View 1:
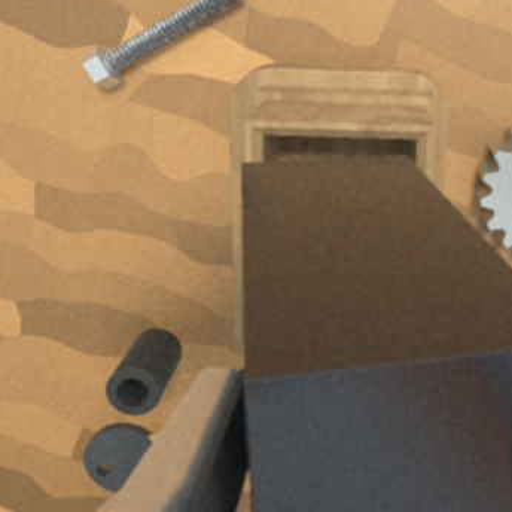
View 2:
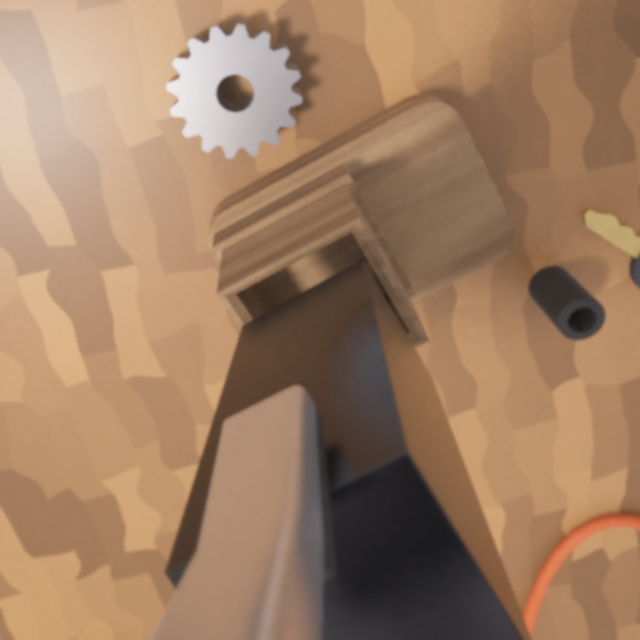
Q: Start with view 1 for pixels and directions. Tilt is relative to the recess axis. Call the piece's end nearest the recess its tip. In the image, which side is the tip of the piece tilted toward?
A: Left
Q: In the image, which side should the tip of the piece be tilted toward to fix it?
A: Right
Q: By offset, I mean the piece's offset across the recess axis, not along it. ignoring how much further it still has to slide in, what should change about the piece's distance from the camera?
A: make it closer
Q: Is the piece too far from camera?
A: Yes
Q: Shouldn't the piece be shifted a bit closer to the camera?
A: Yes
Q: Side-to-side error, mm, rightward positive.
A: -1.4 mm
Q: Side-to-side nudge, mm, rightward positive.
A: 1.4 mm
